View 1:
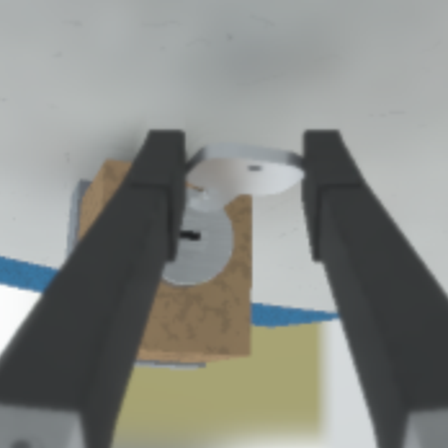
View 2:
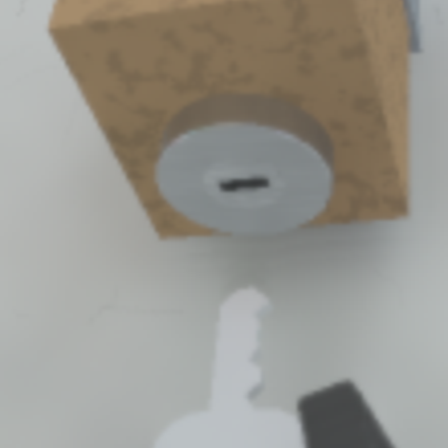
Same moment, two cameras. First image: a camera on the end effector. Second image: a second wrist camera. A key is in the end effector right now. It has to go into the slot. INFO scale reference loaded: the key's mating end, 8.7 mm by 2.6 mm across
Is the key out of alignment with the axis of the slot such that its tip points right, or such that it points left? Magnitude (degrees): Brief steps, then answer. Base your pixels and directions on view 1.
Tip at (201, 207)
50 mm back along its center line: (263, 154)
If it were straight, that would be at (265, 154)
The difference has a component of 2.7 px left
At about 4.05 px/mm, that's 2.7 / 4.05 = 0.7 mm
Its rear end leans asin(0.7 / 50) = 1° that way, so its tip points right
So: Right, 1°
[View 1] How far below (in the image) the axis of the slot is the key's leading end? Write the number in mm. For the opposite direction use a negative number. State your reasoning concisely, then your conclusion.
Tip at (201, 207), slot at (186, 235)
Gap along the axis ≈ 21.0 mm
Pushed straight in, it lands at (181, 222)
Its miss has a component of 11.8 px up in the image
Scale that way ≈ 3.05 px/mm
Offset = 11.8 / 3.05 = 3.9 mm
So: -3.9
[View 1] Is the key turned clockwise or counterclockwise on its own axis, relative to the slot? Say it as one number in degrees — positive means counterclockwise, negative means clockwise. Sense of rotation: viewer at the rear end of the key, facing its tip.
-1
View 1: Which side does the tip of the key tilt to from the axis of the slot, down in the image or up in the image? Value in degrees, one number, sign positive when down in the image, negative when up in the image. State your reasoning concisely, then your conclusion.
Tip at (201, 207)
50 mm back along its center line: (263, 154)
If it were straight, that would be at (265, 154)
The difference has a component of 0.4 px down in the image
At about 4.09 px/mm, that's 0.4 / 4.09 = 0.1 mm
Its rear end leans asin(0.1 / 50) = 0° that way
So: 0
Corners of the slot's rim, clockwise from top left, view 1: (172, 228), (200, 231), (200, 241), (172, 238)
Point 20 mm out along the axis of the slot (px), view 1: (205, 221)
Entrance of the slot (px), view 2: (243, 184)
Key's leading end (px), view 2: (248, 292)
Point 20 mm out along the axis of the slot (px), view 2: (233, 275)
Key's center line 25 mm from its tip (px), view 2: (236, 422)
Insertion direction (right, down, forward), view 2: [0.09, -0.81, 0.57]
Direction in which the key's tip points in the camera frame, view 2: [0.08, -0.81, 0.58]
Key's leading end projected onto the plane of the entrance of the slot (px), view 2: (258, 196)
